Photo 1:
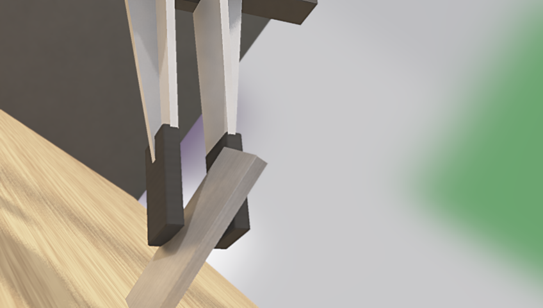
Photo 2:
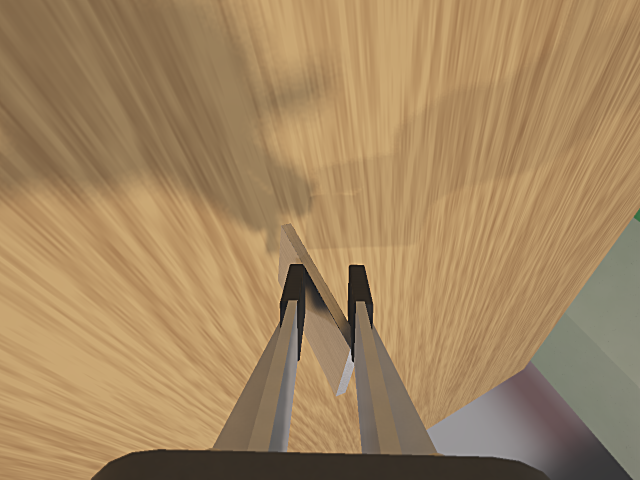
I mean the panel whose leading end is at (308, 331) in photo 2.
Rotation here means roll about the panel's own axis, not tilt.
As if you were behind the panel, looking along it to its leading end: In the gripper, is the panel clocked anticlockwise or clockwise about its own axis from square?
Anticlockwise
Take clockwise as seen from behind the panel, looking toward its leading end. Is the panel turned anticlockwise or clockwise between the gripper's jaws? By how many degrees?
27 deg anticlockwise
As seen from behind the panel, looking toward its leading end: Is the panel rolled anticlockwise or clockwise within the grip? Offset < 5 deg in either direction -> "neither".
Anticlockwise
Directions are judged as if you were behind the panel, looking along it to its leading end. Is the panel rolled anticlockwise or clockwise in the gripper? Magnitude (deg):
27 deg anticlockwise
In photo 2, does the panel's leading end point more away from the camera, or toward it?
Away
